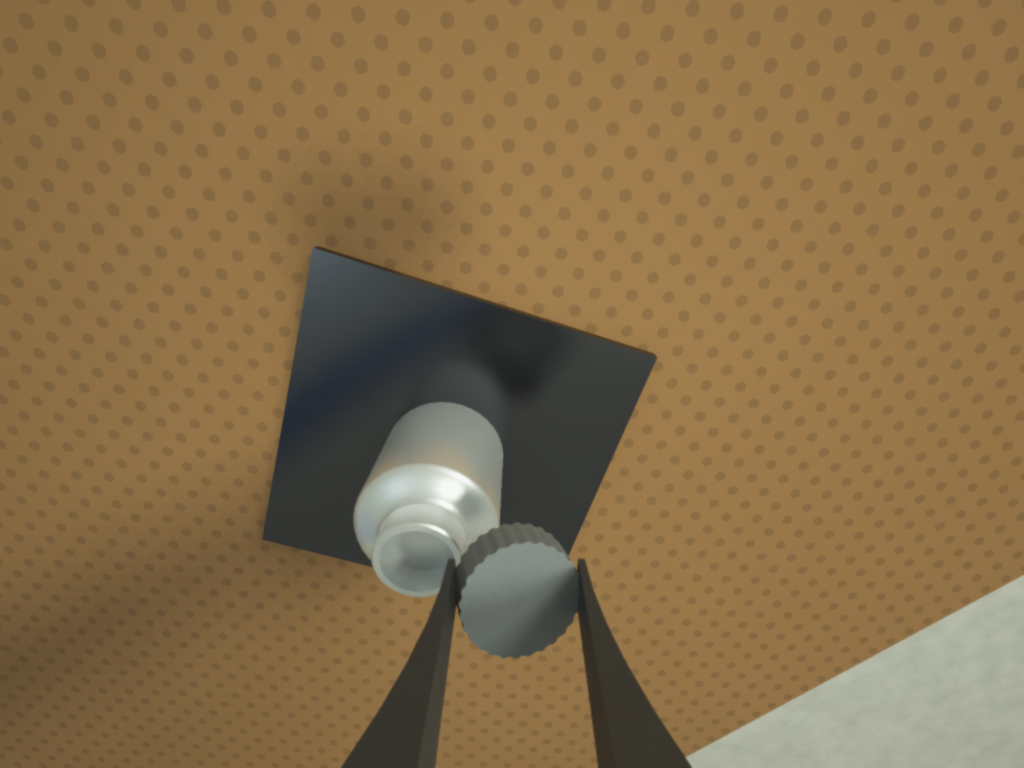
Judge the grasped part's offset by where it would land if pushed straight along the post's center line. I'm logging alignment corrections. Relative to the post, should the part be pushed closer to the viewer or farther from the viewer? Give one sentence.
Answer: It should be pushed farther from the viewer.

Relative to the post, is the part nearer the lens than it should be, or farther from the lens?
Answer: Nearer

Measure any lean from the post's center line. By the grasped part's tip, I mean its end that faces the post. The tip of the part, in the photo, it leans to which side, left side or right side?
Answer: left

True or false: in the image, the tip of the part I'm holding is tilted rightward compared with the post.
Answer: False

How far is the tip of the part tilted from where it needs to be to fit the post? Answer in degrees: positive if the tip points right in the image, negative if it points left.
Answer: -12°

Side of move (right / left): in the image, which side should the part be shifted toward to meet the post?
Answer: Left

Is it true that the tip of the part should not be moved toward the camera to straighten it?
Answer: No
